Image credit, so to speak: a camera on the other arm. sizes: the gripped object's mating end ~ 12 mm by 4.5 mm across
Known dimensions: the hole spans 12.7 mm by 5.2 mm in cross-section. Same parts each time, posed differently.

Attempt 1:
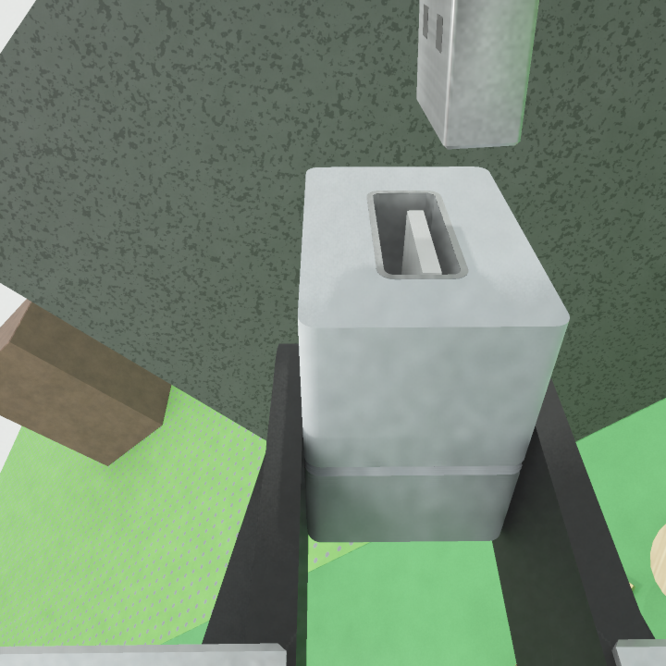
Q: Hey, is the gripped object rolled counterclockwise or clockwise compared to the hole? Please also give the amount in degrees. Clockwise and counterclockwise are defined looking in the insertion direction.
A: 0°
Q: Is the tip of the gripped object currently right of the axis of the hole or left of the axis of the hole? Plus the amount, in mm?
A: 2.6 mm right
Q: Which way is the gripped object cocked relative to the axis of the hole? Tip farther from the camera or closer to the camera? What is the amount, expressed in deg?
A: 3° closer
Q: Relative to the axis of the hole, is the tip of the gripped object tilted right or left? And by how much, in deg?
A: 4° right
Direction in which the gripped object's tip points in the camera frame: [0.05, 0.82, 0.58]

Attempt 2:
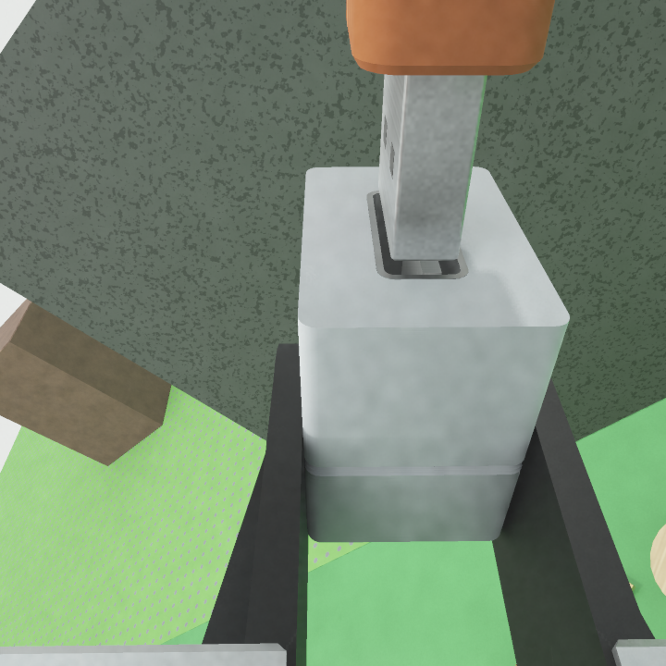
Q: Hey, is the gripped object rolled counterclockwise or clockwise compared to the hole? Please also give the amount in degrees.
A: 0°
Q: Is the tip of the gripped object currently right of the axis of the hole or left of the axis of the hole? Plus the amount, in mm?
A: 0.0 mm
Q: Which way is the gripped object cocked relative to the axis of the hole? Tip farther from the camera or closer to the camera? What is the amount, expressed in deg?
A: 0°
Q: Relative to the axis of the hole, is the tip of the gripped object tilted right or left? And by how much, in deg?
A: 0°
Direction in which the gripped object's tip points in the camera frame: [0.00, 0.78, 0.62]

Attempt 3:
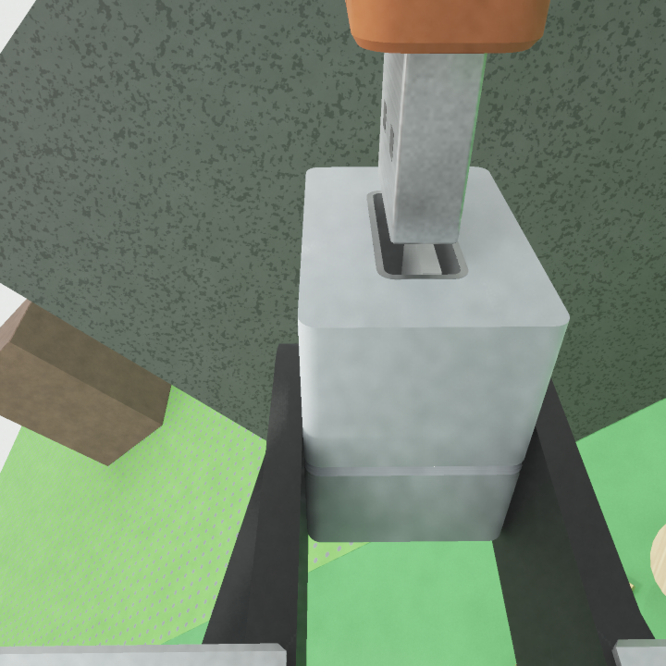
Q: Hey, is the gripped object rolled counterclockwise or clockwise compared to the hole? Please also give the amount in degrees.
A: 0°
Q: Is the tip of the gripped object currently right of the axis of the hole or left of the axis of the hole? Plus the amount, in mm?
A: 0.1 mm left
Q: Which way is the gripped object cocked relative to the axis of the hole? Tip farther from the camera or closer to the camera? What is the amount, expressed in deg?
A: 0°
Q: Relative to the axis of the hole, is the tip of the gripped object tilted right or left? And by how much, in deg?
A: 0°
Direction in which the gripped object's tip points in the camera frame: [0.00, 0.78, 0.62]

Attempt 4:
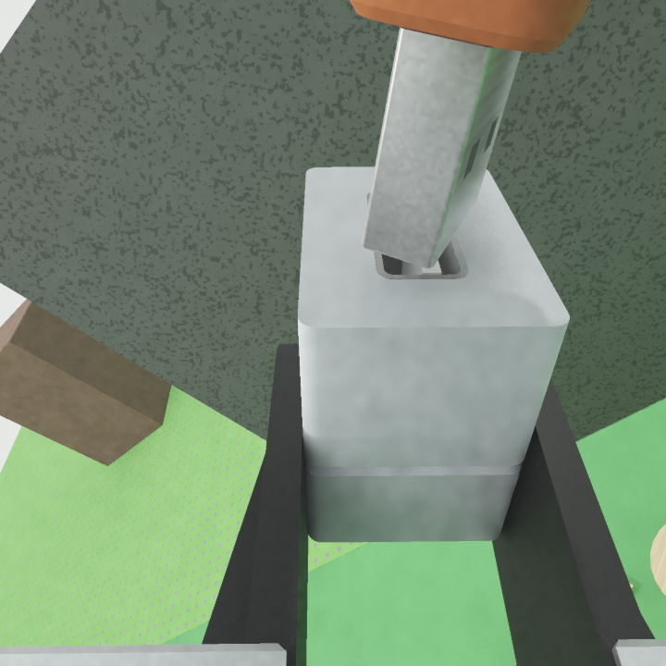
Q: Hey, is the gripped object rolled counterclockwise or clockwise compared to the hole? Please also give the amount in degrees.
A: 25° clockwise
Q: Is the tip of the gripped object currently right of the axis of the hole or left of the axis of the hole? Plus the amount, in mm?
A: 0.8 mm right
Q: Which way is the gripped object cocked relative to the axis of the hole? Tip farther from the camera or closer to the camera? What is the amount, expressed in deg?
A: 2° closer
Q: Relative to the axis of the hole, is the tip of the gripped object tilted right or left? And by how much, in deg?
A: 7° left
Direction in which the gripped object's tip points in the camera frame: [-0.13, 0.79, 0.61]

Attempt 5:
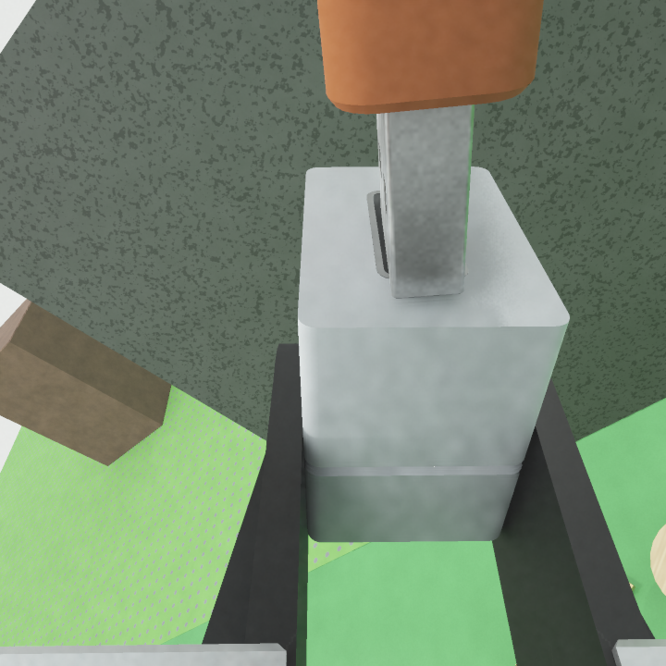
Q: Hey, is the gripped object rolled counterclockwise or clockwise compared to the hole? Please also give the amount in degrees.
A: 1° clockwise
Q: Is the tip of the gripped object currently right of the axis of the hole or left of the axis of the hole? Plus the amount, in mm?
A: 0.5 mm right
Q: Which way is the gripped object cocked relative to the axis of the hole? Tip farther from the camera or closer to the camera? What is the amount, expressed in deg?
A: 1° farther
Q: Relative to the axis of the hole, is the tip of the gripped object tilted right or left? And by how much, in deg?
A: 5° right
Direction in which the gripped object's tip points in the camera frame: [0.10, 0.77, 0.63]

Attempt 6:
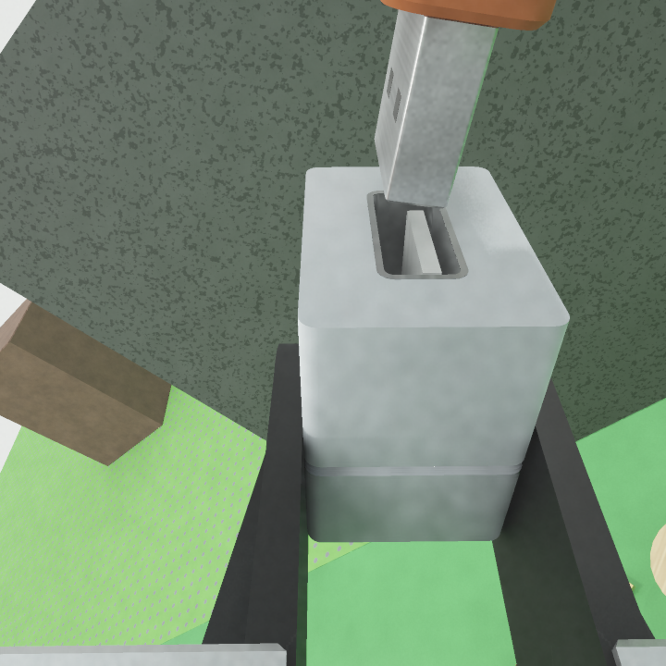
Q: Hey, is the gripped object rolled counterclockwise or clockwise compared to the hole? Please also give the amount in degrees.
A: 0°
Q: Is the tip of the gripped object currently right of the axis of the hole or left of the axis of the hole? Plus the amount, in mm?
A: 0.8 mm left
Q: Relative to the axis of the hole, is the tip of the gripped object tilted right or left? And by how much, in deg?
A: 8° left
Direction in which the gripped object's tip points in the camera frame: [-0.14, 0.77, 0.62]

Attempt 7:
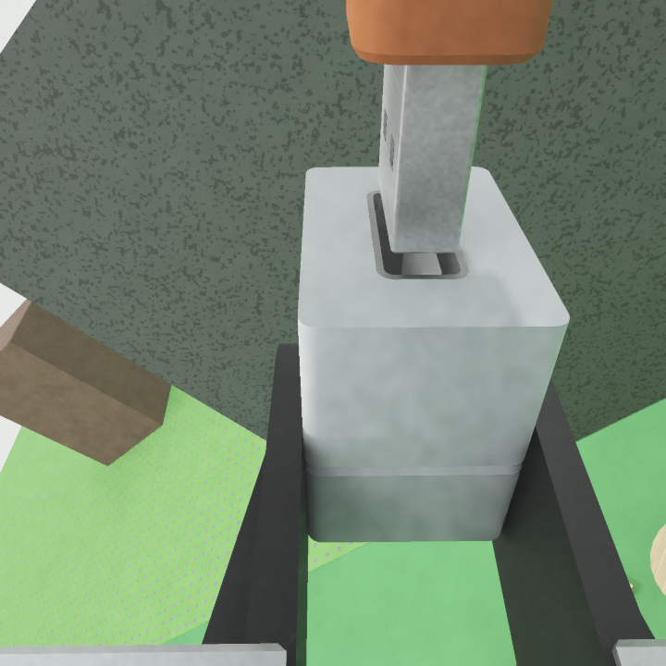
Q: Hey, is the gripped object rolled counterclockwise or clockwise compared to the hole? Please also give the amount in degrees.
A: 0°
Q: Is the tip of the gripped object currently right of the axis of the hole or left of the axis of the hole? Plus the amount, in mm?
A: 0.0 mm
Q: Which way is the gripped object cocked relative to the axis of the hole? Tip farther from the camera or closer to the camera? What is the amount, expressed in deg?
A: 0°
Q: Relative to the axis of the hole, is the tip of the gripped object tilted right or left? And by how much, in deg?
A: 0°
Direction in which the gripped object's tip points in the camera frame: [0.00, 0.78, 0.62]

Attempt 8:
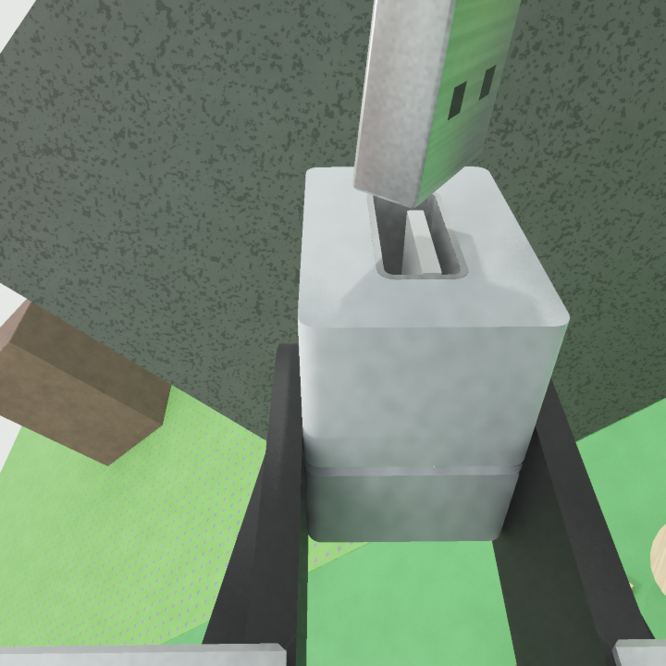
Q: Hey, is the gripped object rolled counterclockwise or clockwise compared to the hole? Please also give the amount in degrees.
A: 32° clockwise
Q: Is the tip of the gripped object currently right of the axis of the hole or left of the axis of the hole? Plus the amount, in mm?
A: 0.2 mm right
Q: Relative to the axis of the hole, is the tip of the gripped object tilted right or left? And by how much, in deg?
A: 5° left
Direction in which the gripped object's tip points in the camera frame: [-0.09, 0.77, 0.63]
